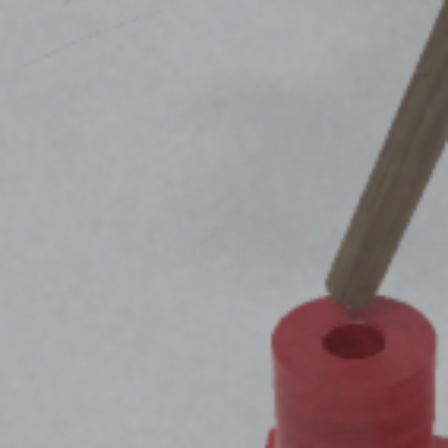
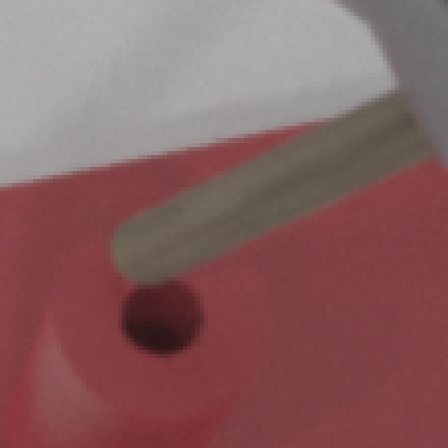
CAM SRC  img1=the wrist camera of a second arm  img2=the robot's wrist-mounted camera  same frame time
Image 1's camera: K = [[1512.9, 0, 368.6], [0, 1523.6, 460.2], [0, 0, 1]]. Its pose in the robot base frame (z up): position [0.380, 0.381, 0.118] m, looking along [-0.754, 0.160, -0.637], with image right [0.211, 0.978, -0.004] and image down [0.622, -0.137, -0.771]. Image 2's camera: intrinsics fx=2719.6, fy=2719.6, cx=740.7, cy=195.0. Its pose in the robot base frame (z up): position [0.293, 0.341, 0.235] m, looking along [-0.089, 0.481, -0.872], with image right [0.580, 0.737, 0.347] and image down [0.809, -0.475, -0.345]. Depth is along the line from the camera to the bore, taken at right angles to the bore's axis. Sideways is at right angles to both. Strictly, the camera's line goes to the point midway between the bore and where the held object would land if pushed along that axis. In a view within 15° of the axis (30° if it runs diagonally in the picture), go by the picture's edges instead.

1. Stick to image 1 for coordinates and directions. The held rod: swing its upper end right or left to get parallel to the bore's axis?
Left

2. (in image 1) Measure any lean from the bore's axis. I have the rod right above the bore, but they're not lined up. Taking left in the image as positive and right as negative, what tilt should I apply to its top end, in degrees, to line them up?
19°

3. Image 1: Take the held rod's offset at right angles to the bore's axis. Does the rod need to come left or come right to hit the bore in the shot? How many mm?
Right, 0.6 mm

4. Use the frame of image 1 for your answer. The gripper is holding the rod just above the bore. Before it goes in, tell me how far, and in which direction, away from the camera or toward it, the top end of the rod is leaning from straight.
11 degrees, toward the camera

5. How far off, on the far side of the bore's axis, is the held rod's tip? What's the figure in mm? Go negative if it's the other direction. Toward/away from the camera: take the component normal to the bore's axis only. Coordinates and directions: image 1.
4.8

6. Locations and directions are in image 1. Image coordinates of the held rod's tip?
[347, 294]

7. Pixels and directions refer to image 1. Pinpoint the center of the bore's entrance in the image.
[354, 338]

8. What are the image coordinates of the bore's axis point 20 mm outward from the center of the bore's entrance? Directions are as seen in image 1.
[351, 164]

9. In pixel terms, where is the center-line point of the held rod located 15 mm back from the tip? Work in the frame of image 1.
[394, 188]

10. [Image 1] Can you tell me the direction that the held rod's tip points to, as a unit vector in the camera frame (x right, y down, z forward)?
[-0.32, 0.61, 0.73]

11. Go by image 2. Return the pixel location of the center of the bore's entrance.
[163, 315]

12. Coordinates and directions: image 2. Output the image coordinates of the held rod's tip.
[137, 254]

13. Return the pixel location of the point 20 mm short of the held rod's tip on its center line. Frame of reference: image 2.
[275, 188]

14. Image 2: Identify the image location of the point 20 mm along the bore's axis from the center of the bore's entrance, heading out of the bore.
[207, 231]

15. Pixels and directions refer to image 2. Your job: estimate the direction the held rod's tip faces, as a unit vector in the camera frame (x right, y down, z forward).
[-0.67, 0.26, 0.70]

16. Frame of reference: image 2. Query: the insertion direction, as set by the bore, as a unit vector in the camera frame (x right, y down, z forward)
[-0.35, 0.34, 0.87]

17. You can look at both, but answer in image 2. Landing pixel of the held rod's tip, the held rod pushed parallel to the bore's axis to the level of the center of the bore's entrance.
[132, 264]

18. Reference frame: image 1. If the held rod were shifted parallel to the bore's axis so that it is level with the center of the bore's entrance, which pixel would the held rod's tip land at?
[347, 312]
